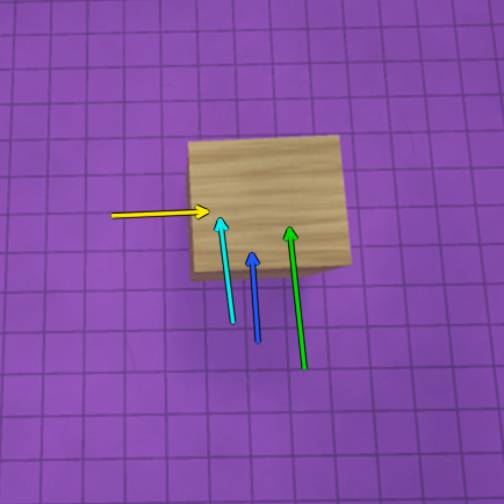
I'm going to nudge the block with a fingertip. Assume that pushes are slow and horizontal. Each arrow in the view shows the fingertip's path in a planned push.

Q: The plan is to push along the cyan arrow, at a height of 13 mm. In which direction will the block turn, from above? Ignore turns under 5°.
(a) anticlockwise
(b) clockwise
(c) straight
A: b
